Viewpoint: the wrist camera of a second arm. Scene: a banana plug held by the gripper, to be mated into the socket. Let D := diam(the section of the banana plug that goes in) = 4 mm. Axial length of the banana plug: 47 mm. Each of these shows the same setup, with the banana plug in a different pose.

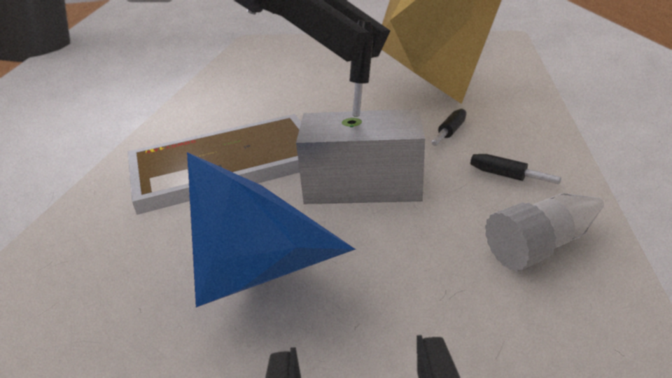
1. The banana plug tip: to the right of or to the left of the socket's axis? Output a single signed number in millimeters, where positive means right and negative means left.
2
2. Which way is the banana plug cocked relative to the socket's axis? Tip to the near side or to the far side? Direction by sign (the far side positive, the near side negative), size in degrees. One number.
-10

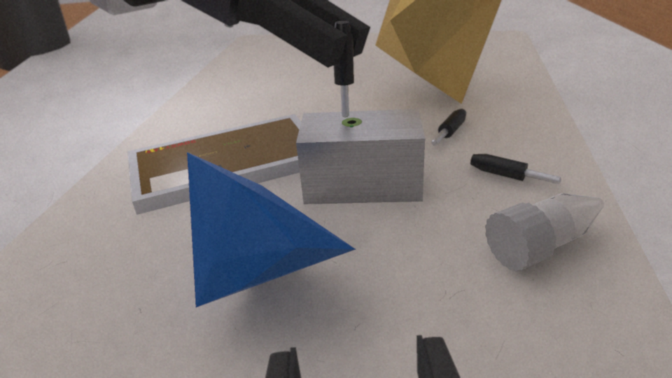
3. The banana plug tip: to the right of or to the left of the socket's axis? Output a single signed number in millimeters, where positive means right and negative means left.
-3
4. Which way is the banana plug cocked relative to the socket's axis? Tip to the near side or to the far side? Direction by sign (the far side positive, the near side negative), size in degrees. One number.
-3

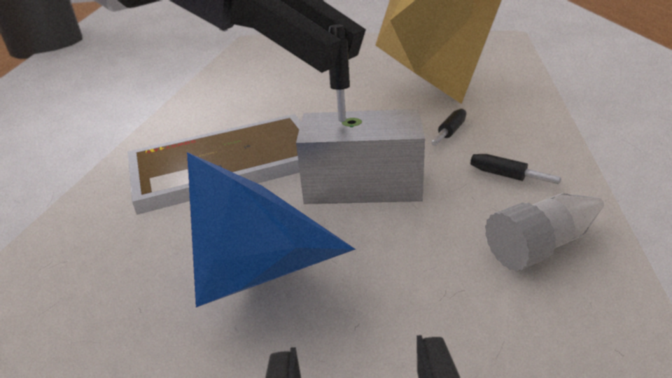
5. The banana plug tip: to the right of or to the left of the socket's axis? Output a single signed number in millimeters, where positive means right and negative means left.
-5
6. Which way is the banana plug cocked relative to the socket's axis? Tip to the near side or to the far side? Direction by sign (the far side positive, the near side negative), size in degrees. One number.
-4

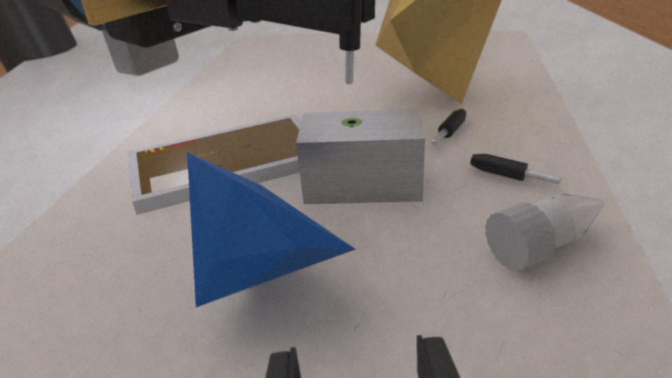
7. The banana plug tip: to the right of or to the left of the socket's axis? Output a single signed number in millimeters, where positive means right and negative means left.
0
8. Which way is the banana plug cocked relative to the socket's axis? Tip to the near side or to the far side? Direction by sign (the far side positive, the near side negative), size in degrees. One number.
3

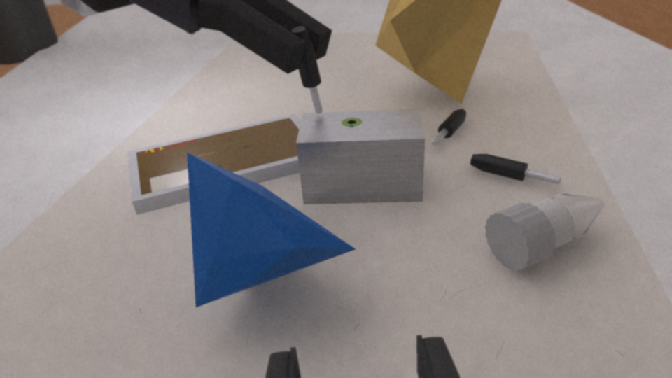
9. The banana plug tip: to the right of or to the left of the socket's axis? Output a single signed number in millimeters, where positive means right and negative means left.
-17
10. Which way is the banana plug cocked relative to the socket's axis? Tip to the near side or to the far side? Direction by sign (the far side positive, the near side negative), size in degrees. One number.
9

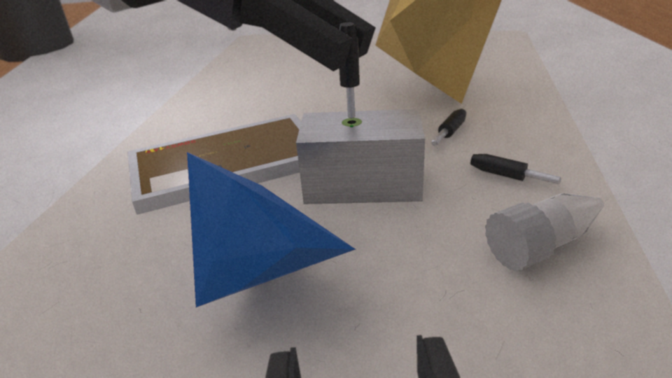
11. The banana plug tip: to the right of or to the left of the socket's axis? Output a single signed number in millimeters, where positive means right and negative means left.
0
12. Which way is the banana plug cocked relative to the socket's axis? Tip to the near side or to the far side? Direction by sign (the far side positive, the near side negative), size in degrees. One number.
0

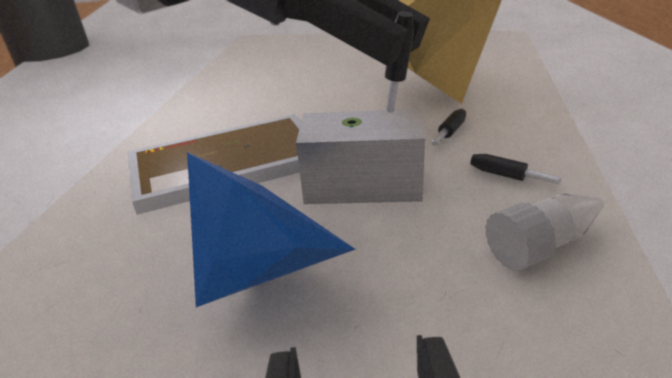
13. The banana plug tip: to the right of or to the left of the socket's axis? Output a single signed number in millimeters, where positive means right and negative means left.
19
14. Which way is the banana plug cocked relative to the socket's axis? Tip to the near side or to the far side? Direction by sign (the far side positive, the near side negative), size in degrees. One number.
5

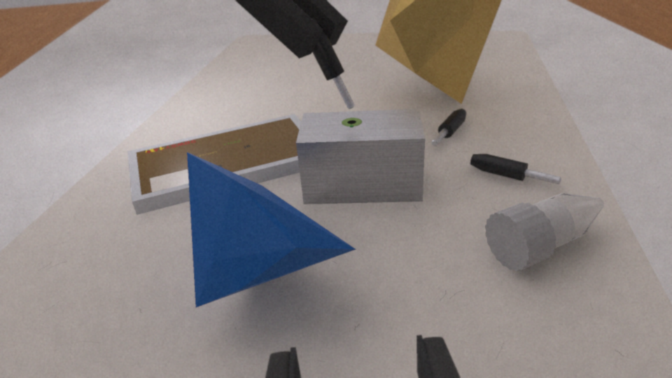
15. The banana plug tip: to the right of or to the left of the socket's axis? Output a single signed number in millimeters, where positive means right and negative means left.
0
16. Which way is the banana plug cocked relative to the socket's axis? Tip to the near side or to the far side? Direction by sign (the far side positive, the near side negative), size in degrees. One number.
-10
